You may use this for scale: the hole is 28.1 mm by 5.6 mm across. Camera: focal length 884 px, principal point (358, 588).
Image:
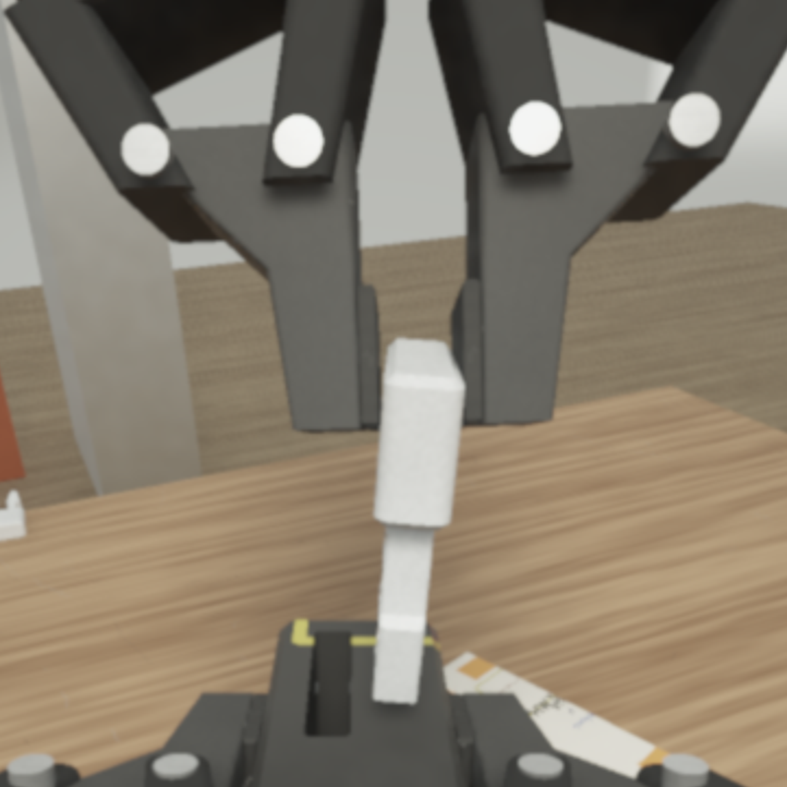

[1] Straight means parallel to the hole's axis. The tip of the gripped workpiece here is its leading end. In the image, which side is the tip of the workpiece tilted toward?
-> Left
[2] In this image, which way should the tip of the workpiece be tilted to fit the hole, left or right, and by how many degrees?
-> Right, 4 degrees
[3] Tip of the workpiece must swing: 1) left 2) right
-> 2
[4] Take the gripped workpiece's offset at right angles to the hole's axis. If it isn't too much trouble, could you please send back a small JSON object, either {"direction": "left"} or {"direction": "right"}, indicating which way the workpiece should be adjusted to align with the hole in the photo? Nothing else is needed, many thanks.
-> {"direction": "left"}
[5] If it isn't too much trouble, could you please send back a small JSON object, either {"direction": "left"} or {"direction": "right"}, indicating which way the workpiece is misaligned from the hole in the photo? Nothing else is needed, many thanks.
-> {"direction": "right"}
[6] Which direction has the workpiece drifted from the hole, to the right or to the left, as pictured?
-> It has drifted to the right.
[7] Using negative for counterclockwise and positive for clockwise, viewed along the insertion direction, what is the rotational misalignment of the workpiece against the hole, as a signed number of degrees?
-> +3°
